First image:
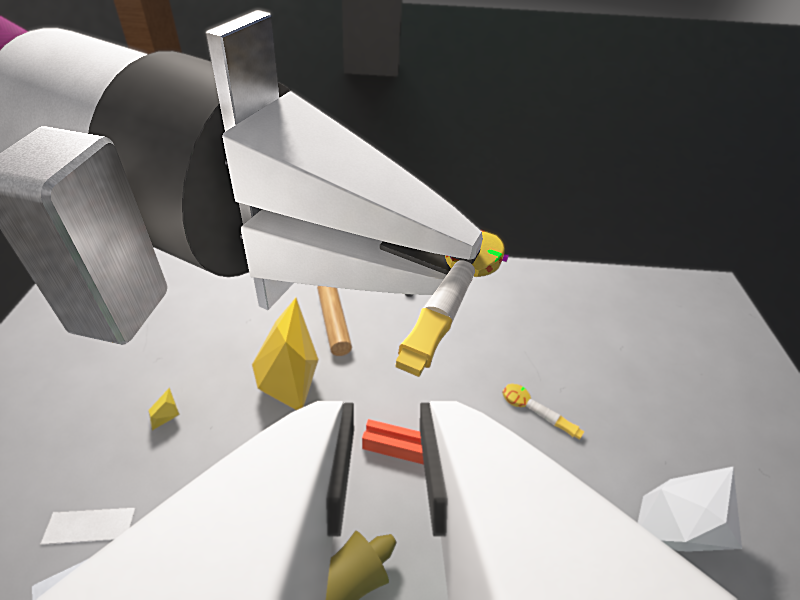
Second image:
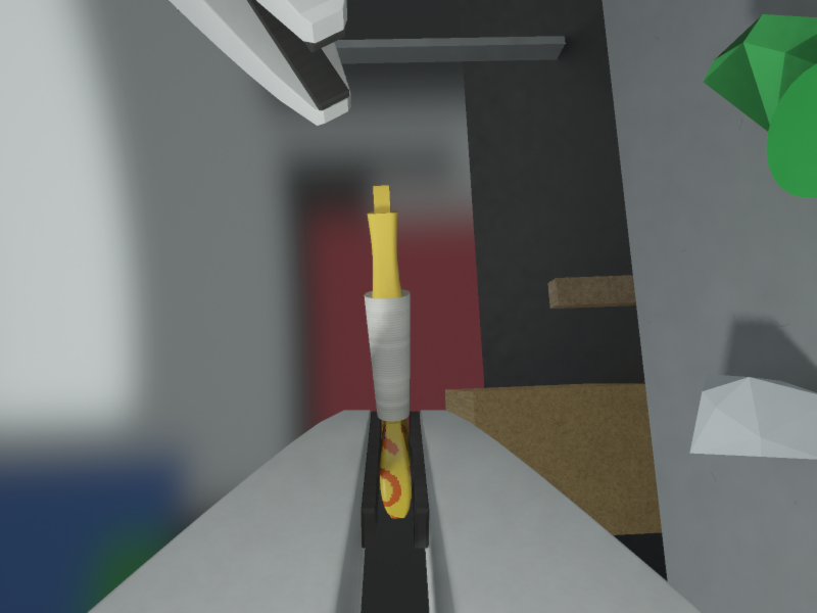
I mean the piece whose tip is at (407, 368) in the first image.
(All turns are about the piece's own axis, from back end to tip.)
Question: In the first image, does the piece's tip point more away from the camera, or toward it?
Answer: Toward
